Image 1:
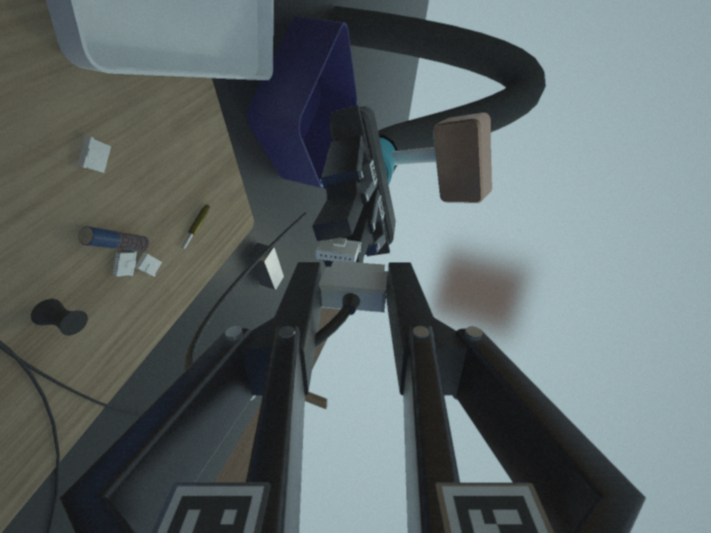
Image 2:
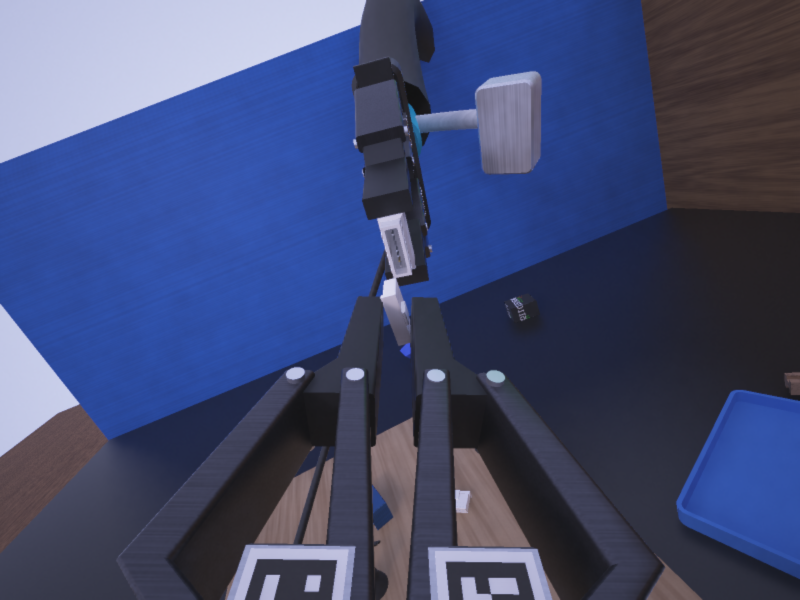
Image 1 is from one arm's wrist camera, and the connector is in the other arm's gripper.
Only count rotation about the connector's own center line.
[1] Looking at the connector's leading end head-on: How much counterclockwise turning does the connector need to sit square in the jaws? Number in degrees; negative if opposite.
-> 18

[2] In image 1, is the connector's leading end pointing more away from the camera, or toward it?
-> toward

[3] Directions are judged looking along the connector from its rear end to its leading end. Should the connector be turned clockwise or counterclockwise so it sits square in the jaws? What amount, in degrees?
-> clockwise, 18 deg

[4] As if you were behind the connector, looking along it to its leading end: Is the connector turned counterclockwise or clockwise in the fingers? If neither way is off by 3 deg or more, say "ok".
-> counterclockwise
